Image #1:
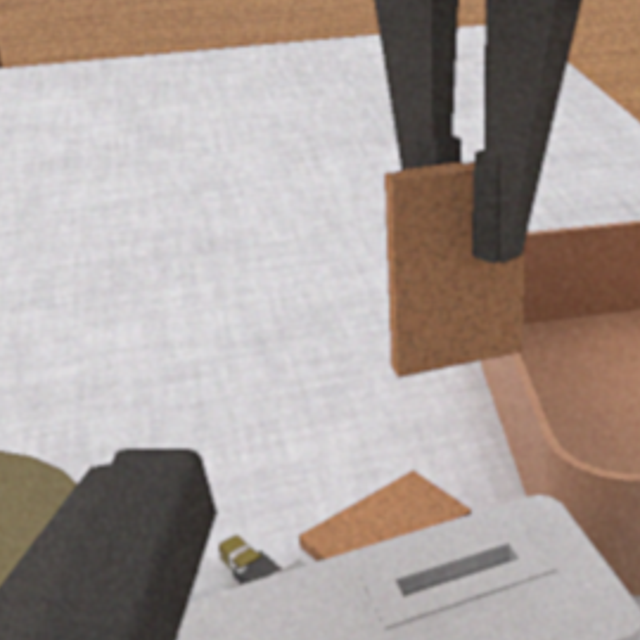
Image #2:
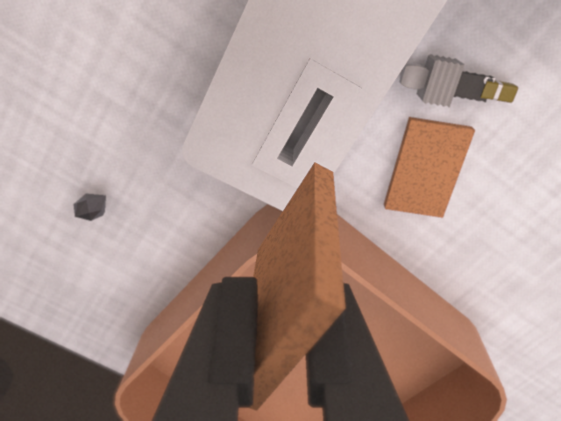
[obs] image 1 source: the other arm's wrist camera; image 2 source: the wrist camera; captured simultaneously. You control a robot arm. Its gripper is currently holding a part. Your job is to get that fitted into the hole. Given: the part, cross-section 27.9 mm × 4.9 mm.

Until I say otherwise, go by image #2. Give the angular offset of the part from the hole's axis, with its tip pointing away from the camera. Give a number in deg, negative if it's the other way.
-2
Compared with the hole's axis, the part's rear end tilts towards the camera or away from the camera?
away
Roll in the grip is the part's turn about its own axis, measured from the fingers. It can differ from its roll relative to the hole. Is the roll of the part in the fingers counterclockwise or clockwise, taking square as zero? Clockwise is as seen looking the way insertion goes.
clockwise
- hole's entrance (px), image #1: (457, 569)
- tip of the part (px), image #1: (457, 360)
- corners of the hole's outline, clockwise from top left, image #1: (394, 579), (508, 542), (519, 558), (403, 597)
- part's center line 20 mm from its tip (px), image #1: (456, 276)
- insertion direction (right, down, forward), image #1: [-0.01, 0.88, 0.48]
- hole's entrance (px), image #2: (304, 128)
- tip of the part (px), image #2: (293, 212)
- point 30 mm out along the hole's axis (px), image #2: (303, 162)
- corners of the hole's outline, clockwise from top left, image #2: (317, 87), (333, 96), (292, 166), (276, 158)
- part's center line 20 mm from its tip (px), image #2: (289, 264)
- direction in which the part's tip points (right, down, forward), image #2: [0.06, -0.52, 0.85]
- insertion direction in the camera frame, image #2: [0.05, -0.48, 0.87]
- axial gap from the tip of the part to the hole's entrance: 59.8 mm
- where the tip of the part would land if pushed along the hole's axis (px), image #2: (297, 129)
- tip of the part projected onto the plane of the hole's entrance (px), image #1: (466, 572)
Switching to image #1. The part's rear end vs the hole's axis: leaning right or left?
right
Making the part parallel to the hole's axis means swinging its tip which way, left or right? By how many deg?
right, 2°
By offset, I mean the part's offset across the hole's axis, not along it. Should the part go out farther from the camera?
Yes
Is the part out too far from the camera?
No
